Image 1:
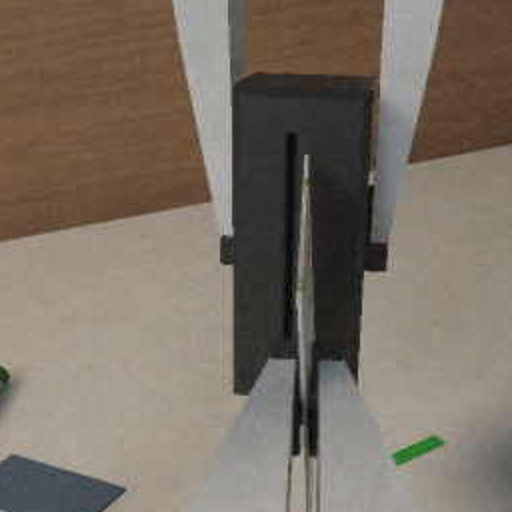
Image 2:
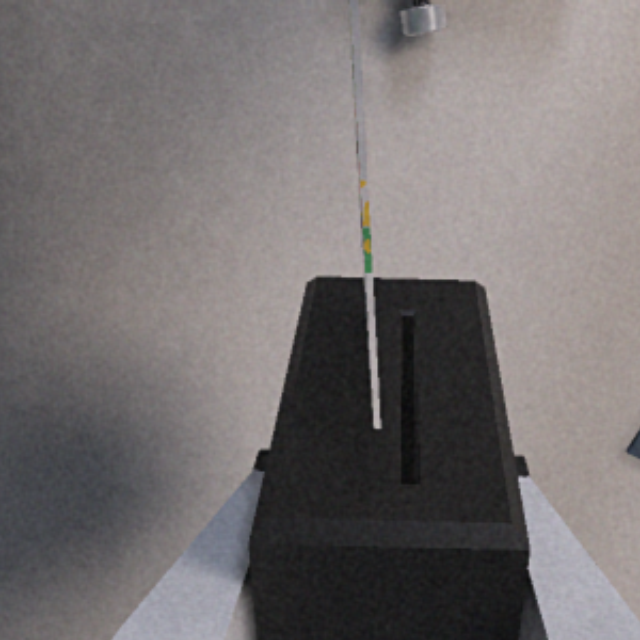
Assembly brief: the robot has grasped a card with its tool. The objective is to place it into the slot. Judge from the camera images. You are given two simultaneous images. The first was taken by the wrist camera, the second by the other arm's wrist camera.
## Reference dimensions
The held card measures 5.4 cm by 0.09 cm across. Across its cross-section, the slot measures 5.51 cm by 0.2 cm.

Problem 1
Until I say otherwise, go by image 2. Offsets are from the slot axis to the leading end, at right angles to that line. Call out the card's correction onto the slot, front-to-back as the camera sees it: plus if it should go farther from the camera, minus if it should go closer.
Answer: -3 mm
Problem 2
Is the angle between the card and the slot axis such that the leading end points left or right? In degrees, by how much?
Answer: right, 4°
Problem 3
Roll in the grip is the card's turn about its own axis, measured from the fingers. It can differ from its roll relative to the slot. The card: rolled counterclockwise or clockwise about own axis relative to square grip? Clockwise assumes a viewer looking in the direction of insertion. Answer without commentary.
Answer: counterclockwise
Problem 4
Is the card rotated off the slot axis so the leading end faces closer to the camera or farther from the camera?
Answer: closer
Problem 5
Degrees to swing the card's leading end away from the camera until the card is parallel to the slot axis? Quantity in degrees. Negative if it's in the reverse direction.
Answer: 6
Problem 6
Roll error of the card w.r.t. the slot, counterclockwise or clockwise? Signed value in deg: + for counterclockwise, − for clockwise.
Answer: 3
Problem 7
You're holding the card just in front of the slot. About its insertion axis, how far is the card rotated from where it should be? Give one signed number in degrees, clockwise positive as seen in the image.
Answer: -3°
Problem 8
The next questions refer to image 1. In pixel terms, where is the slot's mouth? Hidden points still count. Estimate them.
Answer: (289, 242)
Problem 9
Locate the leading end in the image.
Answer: (310, 258)
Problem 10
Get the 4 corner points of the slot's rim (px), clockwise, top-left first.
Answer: (287, 136), (295, 137), (290, 339), (283, 339)
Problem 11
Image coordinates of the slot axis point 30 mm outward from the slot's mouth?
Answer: (277, 274)
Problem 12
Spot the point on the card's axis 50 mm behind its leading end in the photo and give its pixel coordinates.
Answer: (307, 343)
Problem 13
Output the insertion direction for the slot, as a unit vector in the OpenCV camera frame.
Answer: [0.08, -0.39, 0.92]
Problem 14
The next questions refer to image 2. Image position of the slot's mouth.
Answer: (407, 383)
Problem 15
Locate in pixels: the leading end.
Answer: (371, 357)
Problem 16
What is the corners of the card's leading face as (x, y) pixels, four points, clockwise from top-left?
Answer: (365, 307), (370, 307), (380, 425), (373, 425)
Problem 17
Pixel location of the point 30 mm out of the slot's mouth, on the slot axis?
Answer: (414, 192)
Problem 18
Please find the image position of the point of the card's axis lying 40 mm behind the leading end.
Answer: (356, 81)
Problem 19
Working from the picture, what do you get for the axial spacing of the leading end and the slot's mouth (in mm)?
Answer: 3 mm
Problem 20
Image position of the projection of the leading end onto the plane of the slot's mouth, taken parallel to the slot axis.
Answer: (371, 374)
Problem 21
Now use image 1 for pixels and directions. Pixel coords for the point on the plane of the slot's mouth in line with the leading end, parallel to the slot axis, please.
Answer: (311, 255)
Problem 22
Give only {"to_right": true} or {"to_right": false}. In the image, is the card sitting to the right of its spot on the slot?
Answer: {"to_right": true}
